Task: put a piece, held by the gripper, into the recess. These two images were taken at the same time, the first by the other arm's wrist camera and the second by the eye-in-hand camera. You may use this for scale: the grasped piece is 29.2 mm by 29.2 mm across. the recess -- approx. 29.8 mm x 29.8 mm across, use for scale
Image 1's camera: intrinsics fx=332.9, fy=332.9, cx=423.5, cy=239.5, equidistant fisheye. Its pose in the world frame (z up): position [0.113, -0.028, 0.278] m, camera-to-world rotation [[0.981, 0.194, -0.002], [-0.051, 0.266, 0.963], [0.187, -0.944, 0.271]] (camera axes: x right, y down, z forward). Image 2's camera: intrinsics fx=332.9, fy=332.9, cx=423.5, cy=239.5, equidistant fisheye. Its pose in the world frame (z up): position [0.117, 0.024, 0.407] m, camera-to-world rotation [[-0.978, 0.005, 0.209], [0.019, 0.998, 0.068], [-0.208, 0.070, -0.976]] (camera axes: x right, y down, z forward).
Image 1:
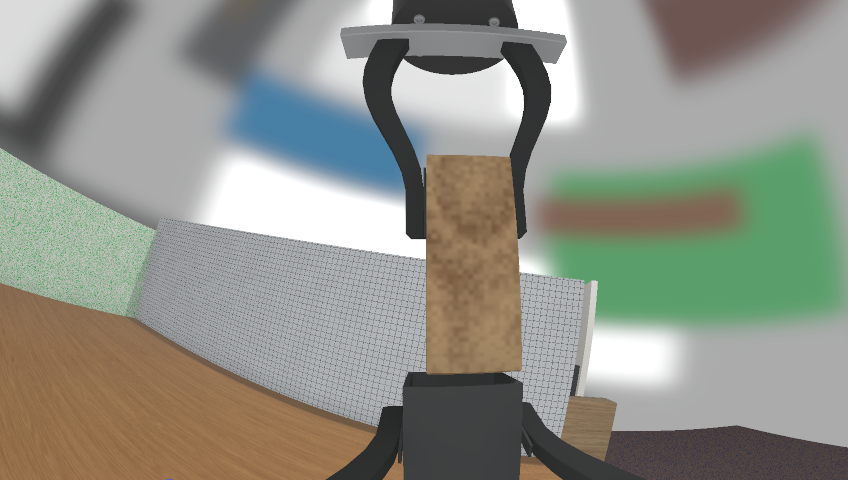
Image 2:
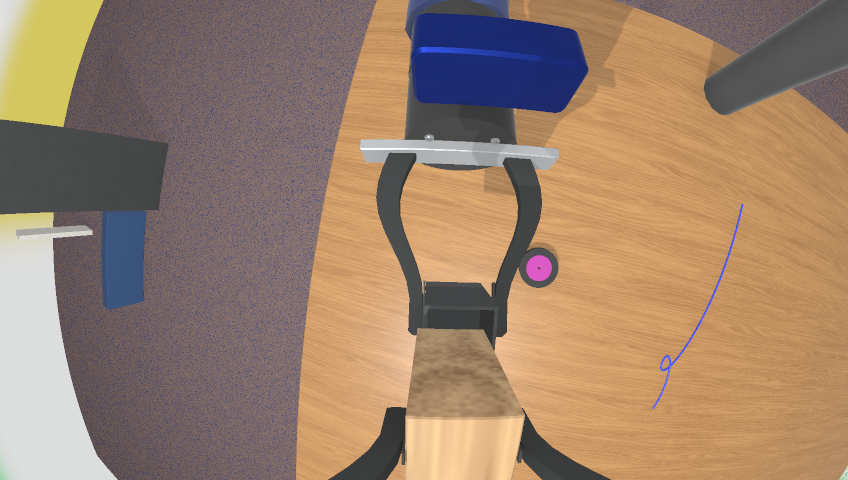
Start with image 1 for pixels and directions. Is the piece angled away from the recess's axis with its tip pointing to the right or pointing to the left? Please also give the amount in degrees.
0°
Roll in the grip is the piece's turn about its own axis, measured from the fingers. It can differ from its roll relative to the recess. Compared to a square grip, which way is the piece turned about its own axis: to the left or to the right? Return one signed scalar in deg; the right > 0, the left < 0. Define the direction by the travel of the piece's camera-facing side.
0
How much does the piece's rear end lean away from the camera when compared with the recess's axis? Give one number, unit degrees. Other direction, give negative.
-1
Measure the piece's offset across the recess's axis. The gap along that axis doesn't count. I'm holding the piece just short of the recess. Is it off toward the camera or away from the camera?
It's off away from the camera.
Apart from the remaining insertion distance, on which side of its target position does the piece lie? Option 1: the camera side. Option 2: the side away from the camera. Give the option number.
2
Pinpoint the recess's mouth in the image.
[457, 377]
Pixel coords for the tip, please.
[468, 367]
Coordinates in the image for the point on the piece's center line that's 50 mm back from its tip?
[466, 226]
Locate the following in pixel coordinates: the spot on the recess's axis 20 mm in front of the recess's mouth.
[457, 316]
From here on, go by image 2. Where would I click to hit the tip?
[449, 359]
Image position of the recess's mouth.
[459, 341]
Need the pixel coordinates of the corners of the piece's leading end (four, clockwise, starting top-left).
[418, 328], [482, 330], [477, 386], [416, 385]
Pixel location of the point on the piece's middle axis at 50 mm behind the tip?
[456, 419]
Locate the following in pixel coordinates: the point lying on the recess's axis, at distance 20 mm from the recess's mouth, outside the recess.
[463, 359]
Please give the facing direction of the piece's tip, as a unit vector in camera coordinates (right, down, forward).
[0.02, -0.05, 1.00]
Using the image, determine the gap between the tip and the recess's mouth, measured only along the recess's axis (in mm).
2 mm
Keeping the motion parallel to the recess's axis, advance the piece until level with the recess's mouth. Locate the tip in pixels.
[448, 356]
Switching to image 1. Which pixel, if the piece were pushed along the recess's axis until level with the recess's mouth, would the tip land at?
[468, 374]
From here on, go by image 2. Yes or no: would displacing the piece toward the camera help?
Yes
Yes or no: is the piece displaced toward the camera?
No
